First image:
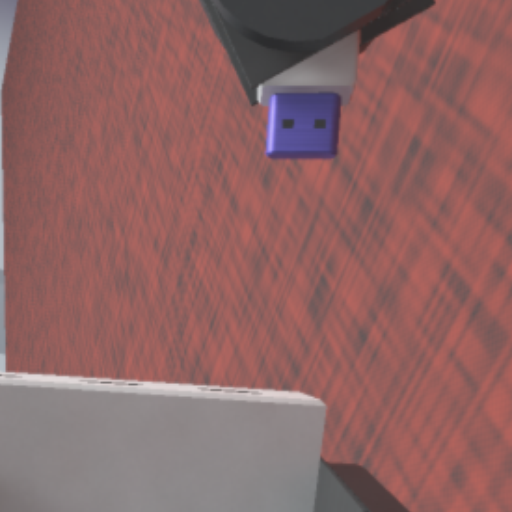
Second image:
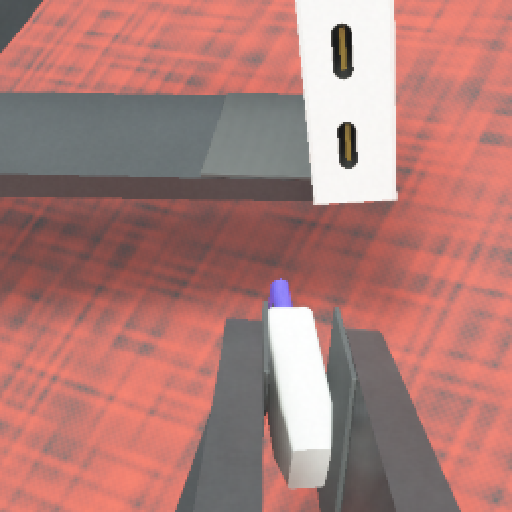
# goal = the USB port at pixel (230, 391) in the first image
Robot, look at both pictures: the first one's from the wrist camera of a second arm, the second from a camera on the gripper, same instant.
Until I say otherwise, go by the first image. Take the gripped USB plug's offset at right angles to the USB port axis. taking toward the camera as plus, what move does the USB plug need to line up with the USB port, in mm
-9.1 mm
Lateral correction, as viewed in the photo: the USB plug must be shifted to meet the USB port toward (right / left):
Left
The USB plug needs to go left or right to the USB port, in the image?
Left
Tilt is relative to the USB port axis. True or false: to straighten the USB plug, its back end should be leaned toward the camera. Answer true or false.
true
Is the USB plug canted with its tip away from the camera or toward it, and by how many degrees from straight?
Tip toward the camera, 10°
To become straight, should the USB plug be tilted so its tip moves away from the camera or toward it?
It should be tilted so its tip moves away from the camera.
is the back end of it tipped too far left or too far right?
left
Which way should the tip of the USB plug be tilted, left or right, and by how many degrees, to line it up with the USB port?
Left, 2 degrees
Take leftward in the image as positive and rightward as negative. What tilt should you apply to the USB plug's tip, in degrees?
2°
